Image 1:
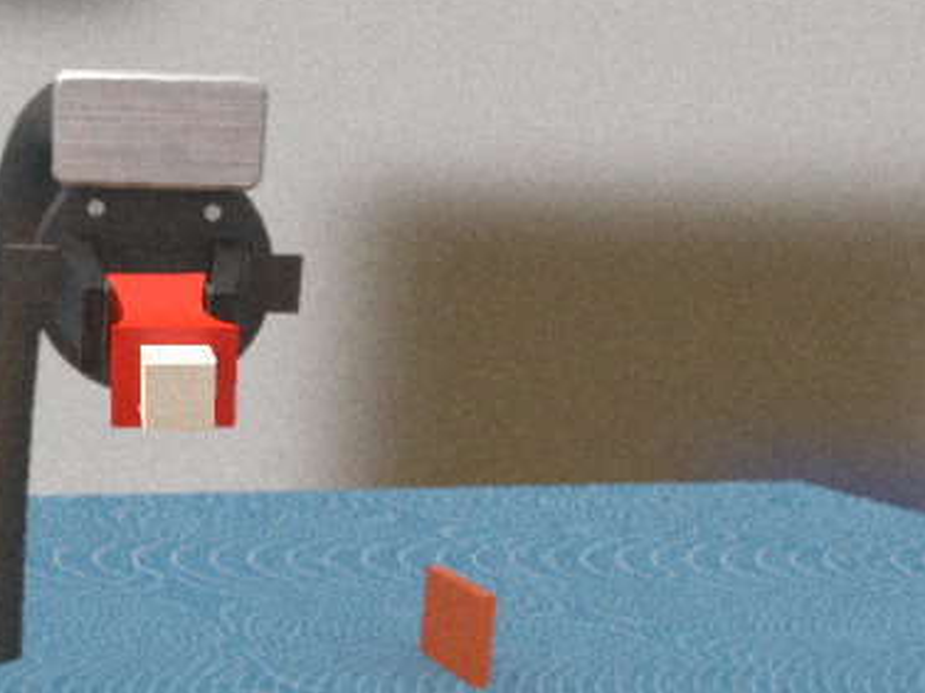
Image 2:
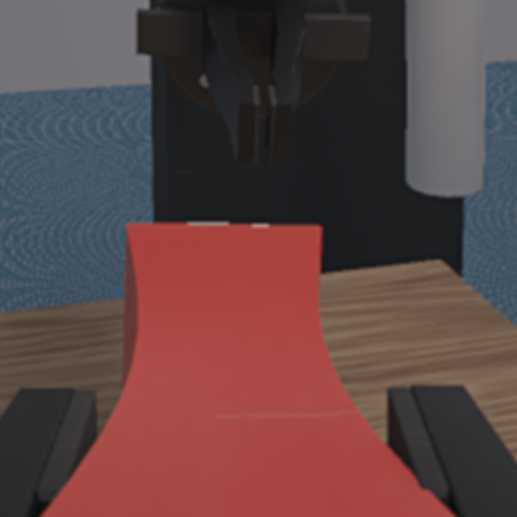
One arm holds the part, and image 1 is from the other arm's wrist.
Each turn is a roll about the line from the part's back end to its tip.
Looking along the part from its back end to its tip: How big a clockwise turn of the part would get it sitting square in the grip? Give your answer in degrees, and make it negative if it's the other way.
-2
